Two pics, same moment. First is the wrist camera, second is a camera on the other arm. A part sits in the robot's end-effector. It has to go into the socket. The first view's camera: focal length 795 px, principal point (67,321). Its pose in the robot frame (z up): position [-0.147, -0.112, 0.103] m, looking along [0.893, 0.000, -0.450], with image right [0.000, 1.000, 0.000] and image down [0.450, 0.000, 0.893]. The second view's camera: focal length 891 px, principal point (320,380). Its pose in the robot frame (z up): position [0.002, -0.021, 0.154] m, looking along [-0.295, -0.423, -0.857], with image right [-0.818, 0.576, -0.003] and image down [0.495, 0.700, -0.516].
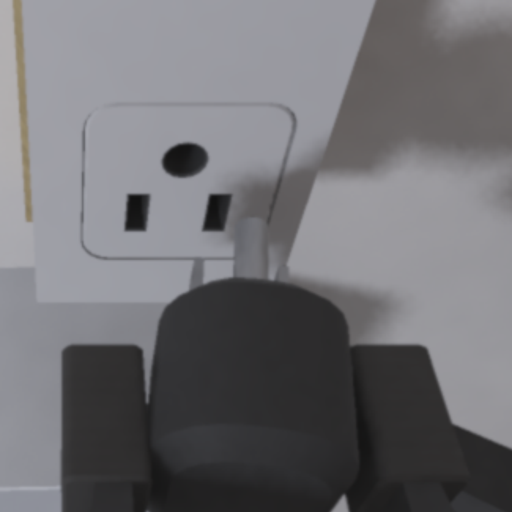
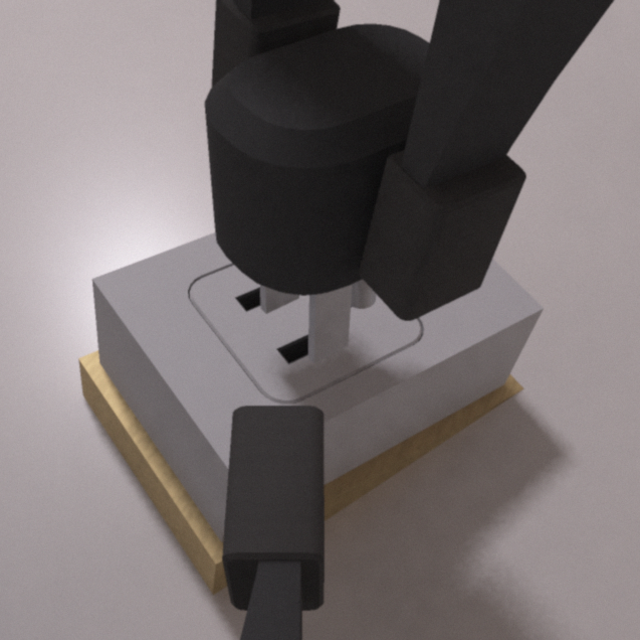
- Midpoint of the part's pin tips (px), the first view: (243,251)
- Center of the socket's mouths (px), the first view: (180,189)
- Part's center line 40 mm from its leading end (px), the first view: (240,503)
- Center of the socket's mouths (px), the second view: (306,309)
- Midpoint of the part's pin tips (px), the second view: (330,315)
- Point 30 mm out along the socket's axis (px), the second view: (333,172)
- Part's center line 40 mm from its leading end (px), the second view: (340,79)
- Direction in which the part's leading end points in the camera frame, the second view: [-0.02, 0.66, 0.75]
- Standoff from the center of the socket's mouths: 0.010 m
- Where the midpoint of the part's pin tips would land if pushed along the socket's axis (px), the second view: (321,354)
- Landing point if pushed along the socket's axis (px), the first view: (235,205)
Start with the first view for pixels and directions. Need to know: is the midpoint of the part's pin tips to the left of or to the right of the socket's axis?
Right
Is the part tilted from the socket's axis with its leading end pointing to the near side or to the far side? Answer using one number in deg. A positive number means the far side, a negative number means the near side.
-1
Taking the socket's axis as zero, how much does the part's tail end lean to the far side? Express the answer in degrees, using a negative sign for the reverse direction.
1
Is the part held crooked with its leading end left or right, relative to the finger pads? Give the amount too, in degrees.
Right, 8°
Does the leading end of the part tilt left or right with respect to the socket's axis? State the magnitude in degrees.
Right, 8°
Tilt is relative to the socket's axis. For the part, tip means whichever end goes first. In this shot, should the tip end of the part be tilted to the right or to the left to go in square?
It should be tilted to the left.
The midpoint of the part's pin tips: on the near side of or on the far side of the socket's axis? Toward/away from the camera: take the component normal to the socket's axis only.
Far side
